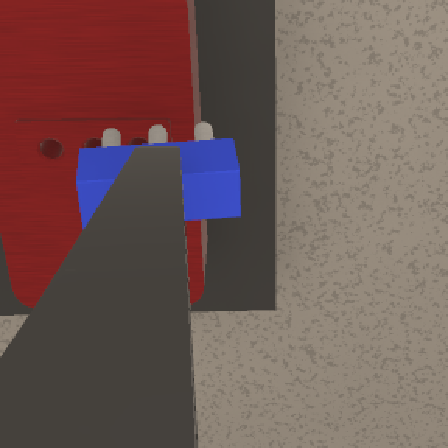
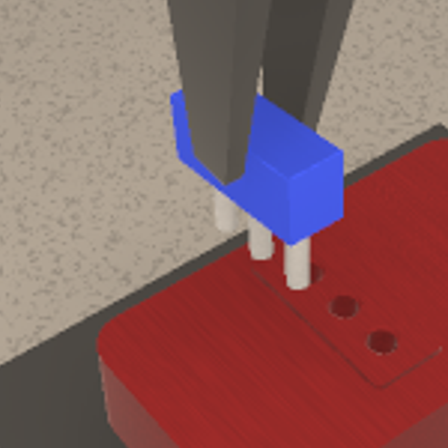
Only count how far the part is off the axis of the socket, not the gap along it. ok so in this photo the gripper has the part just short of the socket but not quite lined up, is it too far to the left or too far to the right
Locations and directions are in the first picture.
too far to the right

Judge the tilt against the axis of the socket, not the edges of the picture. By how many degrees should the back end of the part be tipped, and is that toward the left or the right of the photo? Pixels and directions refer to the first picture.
6°, toward the left.

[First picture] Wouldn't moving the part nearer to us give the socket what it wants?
No
